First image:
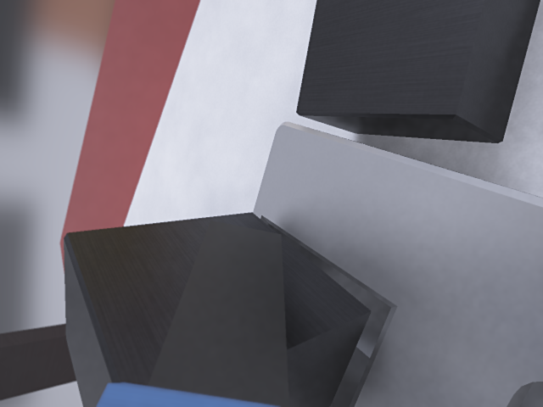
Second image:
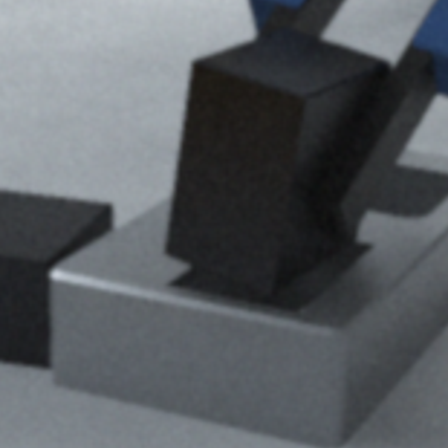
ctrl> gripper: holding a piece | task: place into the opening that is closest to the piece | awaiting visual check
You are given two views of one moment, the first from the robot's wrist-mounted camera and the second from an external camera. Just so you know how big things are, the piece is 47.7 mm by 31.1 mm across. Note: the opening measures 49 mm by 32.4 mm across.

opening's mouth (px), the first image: x=296, y=307
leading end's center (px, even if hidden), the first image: x=289, y=298
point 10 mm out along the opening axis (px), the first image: x=271, y=312
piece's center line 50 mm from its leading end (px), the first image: x=95, y=362
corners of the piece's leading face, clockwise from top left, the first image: x=255, y=215, x=369, y=310, x=331, y=399, x=238, y=290
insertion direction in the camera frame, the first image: [0.75, 0.05, 0.66]
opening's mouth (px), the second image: x=275, y=264
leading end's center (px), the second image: x=263, y=249
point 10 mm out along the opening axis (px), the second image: x=276, y=228
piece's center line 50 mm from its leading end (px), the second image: x=295, y=66
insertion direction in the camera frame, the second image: [-0.06, 0.91, 0.40]
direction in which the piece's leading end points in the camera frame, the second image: [-0.19, 0.88, 0.44]
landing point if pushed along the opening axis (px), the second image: x=263, y=262
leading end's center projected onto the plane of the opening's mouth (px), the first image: x=298, y=296
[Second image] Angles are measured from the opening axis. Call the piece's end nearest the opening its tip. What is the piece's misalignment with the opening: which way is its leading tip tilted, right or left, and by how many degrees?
Left, 7 degrees
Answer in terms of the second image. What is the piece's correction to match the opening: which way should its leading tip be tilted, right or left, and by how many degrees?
Right, 7 degrees
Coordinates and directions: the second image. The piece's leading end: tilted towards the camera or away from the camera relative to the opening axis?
away
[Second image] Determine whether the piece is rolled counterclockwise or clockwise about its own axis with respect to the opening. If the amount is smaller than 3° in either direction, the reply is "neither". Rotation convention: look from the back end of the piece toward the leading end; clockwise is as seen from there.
clockwise
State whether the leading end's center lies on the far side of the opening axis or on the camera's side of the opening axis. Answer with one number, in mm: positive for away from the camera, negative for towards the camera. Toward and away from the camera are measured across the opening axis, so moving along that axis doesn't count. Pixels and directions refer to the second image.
1
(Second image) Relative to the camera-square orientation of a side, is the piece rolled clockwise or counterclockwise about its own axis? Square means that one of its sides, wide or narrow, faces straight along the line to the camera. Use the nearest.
clockwise
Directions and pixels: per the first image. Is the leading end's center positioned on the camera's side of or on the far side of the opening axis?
camera's side
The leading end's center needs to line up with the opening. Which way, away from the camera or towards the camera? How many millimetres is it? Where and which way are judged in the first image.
away, 1 mm
